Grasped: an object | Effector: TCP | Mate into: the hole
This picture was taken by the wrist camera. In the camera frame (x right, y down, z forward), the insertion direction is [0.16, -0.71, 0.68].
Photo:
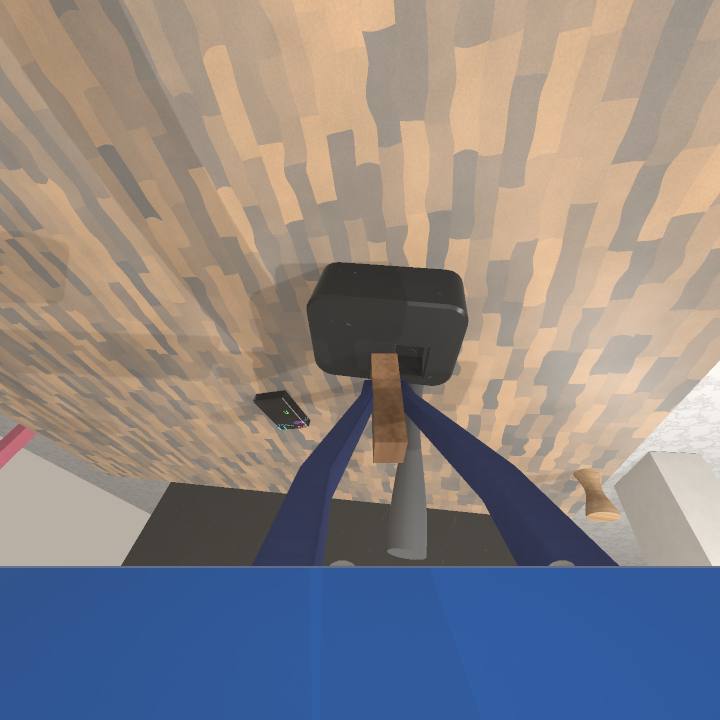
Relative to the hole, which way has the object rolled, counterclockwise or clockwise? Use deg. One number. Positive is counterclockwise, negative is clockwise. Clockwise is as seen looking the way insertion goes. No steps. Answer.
-0.6
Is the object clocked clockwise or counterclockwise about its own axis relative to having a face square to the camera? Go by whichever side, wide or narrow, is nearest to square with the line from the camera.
clockwise
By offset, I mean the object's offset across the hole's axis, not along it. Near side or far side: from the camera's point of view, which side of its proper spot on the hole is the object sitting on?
Far side
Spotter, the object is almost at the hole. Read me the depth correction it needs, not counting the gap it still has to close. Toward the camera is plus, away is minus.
+3.8 mm
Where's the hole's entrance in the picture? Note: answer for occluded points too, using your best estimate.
(409, 362)
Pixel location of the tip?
(383, 365)
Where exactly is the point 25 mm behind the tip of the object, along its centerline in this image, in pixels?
(385, 398)
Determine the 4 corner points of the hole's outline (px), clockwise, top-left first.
(395, 346), (428, 349), (422, 377), (392, 374)
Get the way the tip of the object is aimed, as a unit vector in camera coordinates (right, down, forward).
[0.00, -0.73, 0.69]
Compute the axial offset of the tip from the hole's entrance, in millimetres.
1.4
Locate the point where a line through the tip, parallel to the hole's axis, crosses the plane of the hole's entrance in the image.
(383, 364)
